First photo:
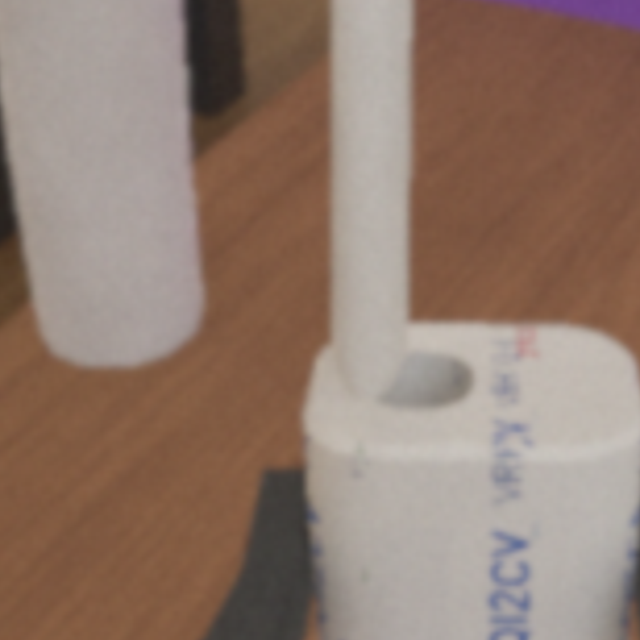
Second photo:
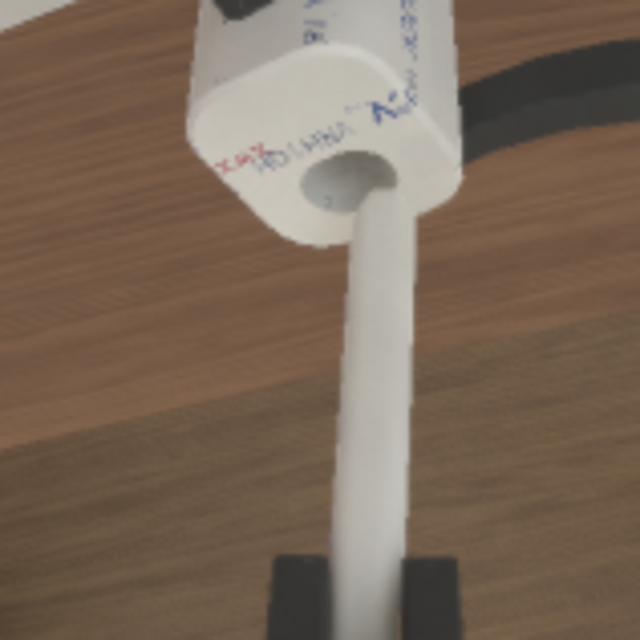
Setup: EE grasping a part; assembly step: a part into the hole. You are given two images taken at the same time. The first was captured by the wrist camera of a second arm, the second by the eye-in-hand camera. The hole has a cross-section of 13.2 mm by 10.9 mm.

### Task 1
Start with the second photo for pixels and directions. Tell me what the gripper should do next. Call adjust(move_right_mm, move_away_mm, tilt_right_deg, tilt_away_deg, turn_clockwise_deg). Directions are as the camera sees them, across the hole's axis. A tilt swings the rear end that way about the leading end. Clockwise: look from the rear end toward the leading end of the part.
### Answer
adjust(-4.8, -2.8, 3, 0, -23)

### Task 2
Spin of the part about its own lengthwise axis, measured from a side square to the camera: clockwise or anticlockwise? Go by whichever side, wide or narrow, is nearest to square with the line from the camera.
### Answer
Anticlockwise

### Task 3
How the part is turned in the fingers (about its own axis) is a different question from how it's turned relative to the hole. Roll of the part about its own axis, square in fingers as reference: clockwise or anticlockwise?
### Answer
Anticlockwise
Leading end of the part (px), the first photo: [370, 388]
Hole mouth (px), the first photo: [419, 379]
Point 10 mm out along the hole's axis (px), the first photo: [418, 288]
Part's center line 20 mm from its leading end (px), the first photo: [370, 195]
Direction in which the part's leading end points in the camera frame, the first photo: [-0.02, 0.89, 0.45]
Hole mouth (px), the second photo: [349, 182]
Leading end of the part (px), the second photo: [385, 198]
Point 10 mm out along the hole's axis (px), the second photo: [348, 239]
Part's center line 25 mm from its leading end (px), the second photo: [377, 348]
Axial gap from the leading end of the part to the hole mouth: 0.3 mm
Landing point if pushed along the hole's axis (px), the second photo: [385, 196]
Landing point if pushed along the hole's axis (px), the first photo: [370, 391]

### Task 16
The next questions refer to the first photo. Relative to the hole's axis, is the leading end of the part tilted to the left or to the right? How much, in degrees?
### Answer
1 degree left
